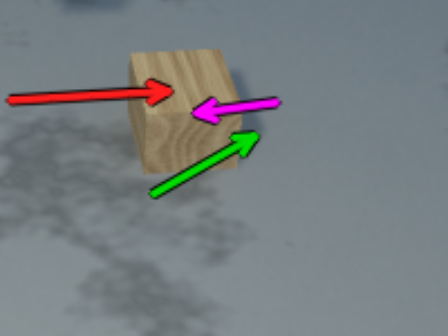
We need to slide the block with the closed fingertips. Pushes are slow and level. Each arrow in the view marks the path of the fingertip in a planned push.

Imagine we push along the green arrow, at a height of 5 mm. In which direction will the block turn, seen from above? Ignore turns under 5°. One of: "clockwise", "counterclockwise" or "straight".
counterclockwise
